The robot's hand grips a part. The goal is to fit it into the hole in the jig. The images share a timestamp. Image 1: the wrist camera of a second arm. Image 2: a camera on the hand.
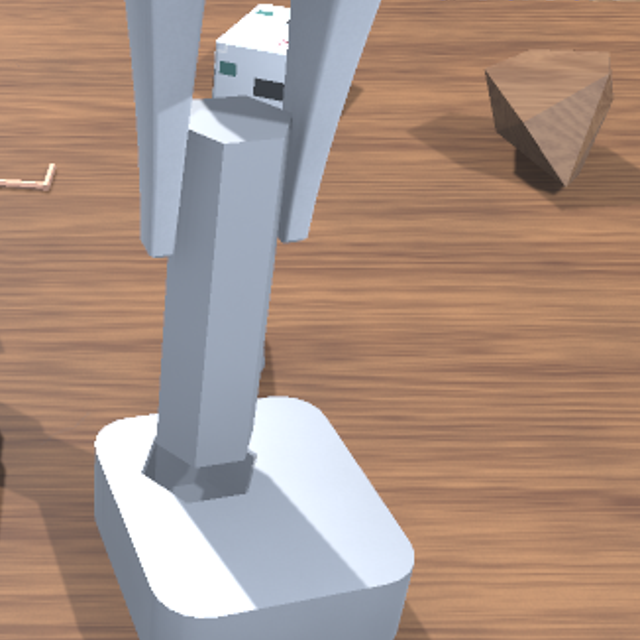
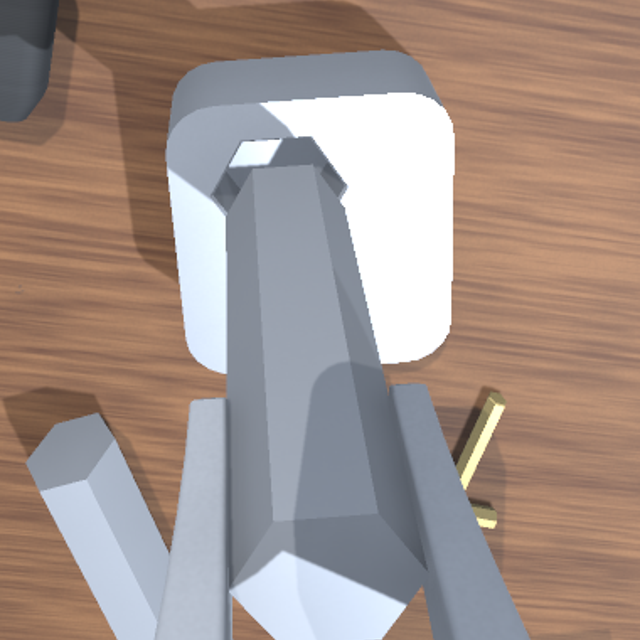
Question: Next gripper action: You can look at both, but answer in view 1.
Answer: It's lined up and straight, so slide it straight in.
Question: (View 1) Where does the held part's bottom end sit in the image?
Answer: (205, 436)
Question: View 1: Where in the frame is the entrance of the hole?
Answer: (200, 463)
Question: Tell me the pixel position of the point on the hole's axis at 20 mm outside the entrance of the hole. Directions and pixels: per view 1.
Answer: (206, 396)
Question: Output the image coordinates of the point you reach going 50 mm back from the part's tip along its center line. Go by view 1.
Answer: (222, 249)
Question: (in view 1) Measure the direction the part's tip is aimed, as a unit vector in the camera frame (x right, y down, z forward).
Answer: [-0.02, 0.79, 0.61]
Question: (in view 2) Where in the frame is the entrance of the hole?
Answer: (279, 191)
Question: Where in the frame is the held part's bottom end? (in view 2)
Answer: (285, 211)
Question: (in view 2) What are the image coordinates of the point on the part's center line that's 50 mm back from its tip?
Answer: (307, 398)
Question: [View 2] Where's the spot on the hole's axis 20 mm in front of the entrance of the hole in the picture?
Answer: (285, 248)
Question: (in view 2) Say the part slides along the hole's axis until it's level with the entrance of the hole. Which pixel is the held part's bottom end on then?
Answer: (283, 190)
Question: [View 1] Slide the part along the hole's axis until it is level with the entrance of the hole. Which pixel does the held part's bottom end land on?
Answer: (202, 462)
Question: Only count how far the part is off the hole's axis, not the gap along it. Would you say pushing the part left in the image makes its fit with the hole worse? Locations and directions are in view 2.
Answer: No
